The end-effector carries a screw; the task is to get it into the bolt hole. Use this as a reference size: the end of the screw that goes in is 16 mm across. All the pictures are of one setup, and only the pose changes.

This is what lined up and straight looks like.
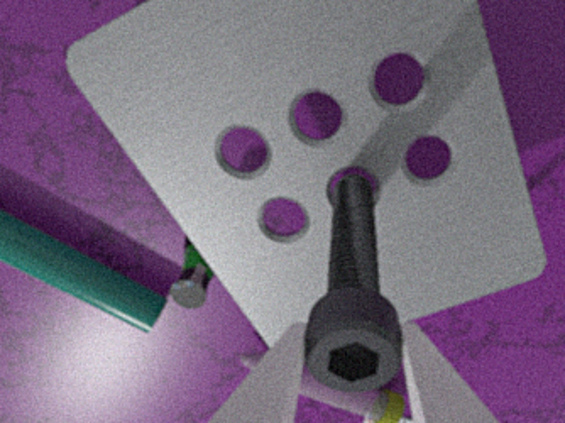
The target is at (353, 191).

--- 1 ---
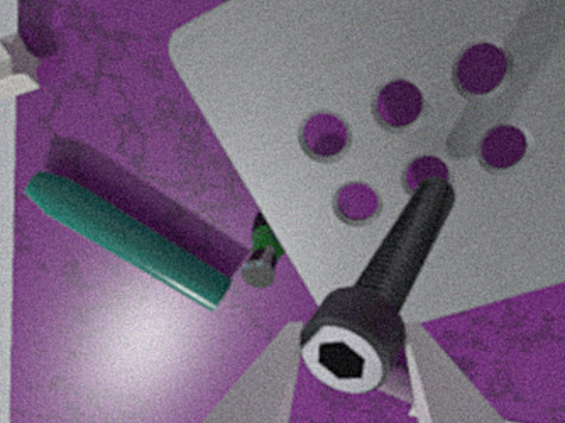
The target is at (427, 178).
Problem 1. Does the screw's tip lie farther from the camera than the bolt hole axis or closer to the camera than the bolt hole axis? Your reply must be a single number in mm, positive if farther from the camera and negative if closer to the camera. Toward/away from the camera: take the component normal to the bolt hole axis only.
1
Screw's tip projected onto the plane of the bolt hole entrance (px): (434, 178)

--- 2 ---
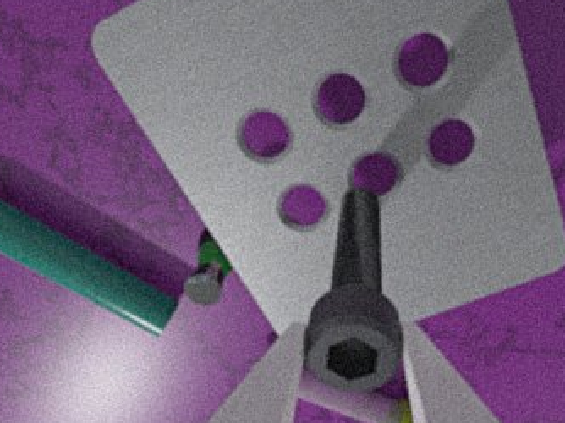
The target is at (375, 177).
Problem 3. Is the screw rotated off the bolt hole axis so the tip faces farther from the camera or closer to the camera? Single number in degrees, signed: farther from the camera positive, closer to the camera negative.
0.0
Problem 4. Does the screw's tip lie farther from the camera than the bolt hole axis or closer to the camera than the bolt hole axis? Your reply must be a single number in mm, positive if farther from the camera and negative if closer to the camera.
11
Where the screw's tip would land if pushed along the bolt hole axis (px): (360, 204)

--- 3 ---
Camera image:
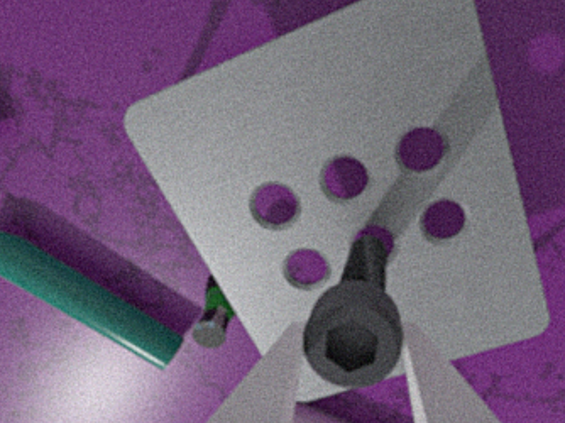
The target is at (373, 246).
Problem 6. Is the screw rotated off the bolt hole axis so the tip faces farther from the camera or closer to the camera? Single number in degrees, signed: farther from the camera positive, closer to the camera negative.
13.2
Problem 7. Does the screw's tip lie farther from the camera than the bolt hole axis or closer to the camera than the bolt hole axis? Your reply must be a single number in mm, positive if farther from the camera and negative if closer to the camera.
0
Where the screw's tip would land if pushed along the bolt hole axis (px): (368, 247)
